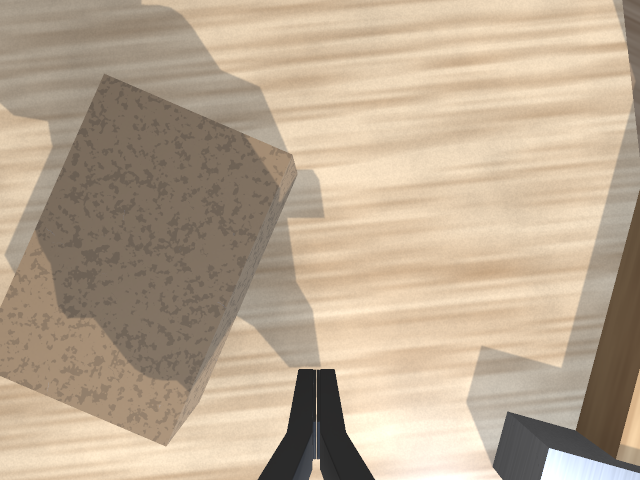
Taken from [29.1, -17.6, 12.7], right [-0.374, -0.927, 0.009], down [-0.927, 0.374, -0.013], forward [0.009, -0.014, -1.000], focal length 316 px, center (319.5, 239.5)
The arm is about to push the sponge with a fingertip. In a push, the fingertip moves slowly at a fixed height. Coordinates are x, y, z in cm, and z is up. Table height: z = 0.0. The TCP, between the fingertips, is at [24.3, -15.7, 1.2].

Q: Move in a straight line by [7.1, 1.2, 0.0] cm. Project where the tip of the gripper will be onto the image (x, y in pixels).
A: [212, 217]

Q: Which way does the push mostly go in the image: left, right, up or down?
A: up

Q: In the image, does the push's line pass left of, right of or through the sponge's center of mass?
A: Right of it

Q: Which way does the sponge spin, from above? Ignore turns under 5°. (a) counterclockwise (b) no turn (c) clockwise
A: a

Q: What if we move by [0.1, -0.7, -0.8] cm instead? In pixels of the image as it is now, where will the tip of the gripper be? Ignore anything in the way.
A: [333, 368]

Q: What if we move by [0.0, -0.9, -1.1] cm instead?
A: [336, 366]

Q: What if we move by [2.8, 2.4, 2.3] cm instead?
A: [203, 364]

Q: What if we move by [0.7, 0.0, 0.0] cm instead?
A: [309, 369]
